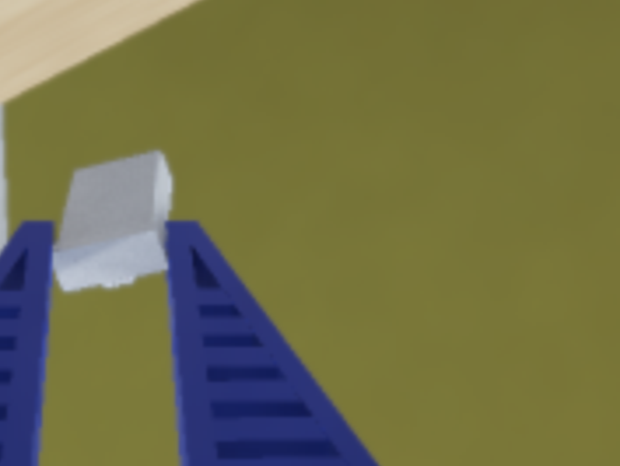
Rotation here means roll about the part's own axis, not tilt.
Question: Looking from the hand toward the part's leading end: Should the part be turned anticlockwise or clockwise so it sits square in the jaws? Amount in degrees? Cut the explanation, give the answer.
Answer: clockwise, 19°
